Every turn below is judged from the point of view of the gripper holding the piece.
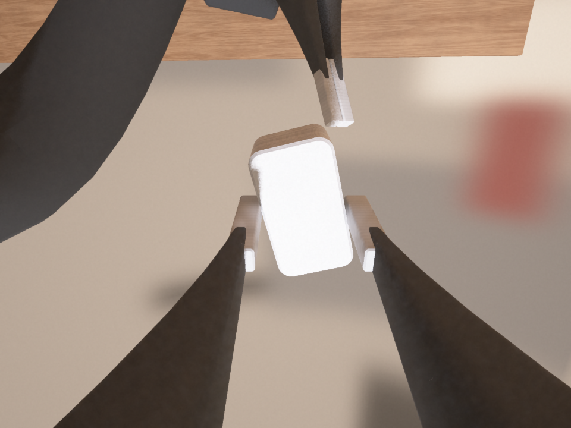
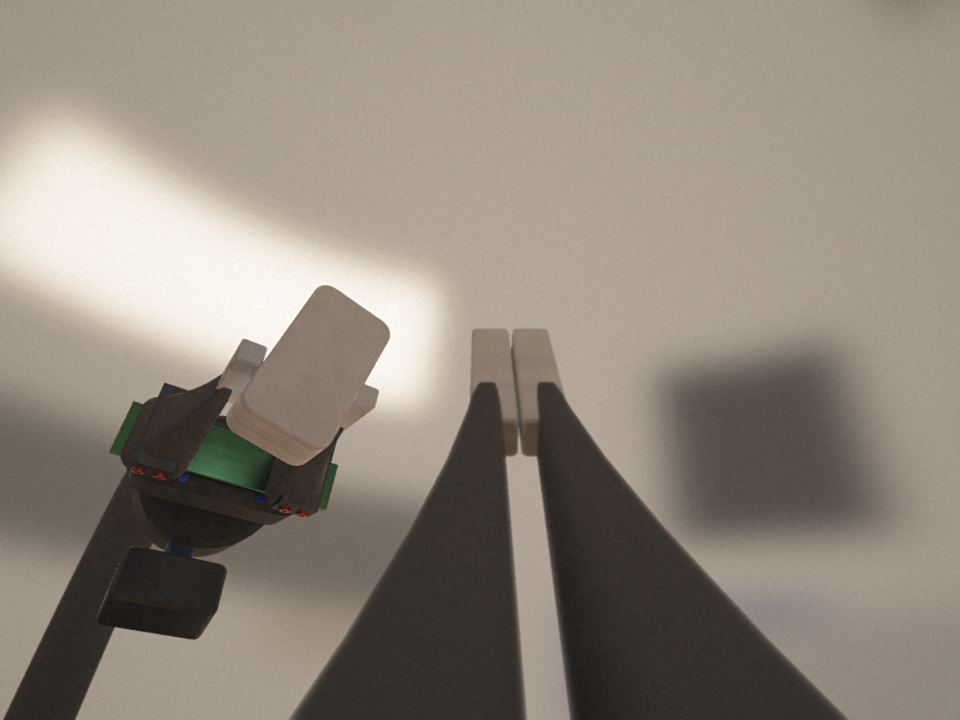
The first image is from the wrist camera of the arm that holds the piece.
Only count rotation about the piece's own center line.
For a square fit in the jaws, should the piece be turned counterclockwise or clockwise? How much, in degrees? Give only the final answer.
Clockwise, 14°

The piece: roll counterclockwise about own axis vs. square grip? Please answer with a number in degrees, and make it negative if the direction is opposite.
+14
